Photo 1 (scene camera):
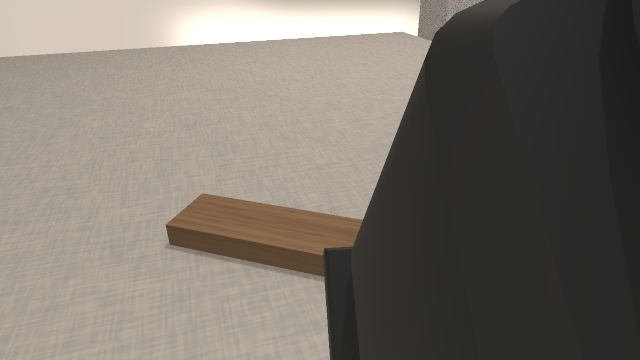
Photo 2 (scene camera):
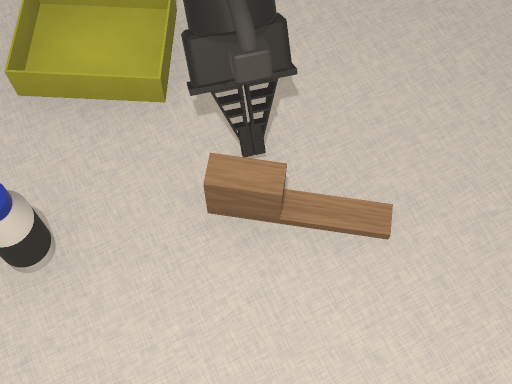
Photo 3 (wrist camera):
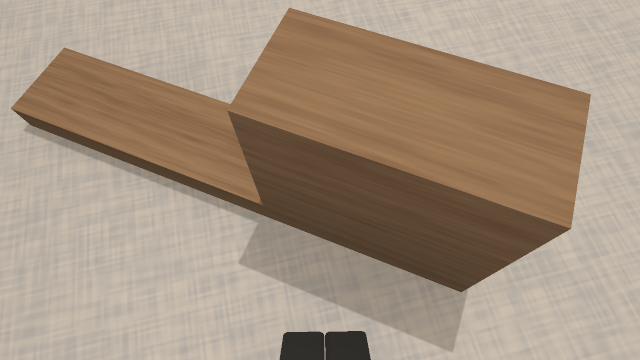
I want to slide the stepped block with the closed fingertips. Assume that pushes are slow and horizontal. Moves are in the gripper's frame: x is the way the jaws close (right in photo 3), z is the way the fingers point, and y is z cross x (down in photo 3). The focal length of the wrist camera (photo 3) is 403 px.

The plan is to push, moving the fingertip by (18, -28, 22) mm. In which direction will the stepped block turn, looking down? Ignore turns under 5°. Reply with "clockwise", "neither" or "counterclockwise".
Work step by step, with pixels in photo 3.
The push goes from (324, 345) to (384, 216).
In photo 3, it goes mostly up.
The center of mass is at (328, 159). Projected to the push's height, it's at (327, 179).
The push's line passes right of the center of mass.
Pushing up, right of the center of mass, turns it counterclockwise.
Answer: counterclockwise
